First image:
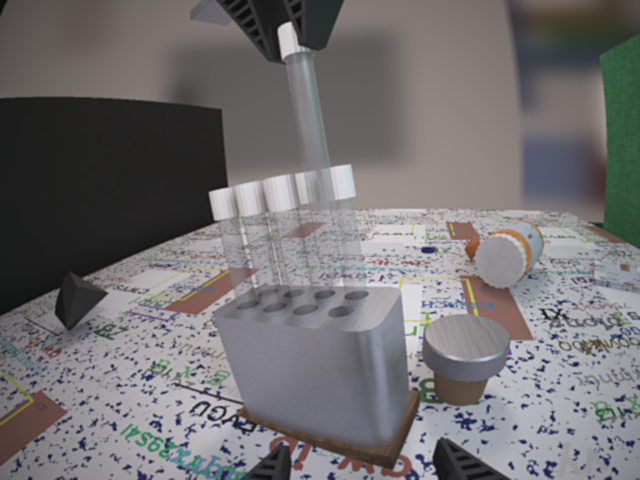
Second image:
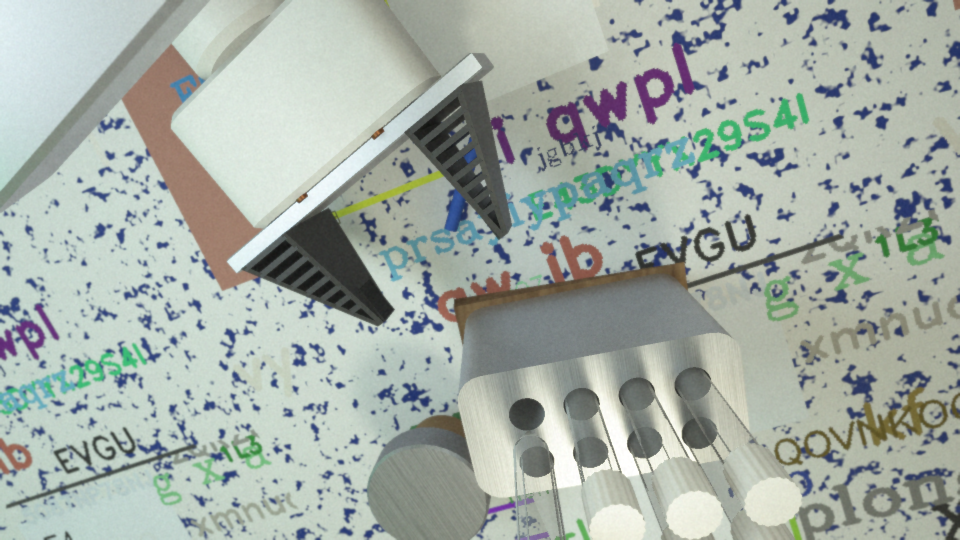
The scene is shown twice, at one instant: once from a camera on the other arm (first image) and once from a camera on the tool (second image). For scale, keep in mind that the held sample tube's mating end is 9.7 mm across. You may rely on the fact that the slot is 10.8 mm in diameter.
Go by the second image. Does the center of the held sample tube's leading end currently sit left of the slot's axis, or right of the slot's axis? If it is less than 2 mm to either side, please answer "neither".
neither
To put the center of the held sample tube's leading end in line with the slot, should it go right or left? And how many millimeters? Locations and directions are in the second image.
0.0 mm
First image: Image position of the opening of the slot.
[340, 311]
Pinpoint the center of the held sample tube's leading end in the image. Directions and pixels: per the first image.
[335, 284]
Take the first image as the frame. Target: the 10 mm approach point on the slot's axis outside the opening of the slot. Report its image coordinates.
[336, 288]
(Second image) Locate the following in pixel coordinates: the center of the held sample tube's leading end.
[529, 434]
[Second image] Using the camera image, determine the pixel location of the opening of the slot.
[526, 414]
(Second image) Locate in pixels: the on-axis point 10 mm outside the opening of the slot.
[528, 431]
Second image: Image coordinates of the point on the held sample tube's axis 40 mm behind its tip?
[538, 528]
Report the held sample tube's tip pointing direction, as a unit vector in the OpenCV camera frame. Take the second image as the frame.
[0.02, -0.28, 0.96]
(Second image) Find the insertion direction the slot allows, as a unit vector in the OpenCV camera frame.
[0.01, -0.28, 0.96]
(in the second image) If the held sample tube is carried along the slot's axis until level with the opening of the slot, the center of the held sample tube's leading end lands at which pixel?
[526, 414]
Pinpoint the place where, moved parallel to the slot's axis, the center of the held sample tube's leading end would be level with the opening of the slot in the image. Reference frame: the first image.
[340, 311]
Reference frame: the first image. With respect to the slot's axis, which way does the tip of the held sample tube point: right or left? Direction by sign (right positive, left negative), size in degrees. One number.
0
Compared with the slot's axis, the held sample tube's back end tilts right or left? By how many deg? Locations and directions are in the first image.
0°
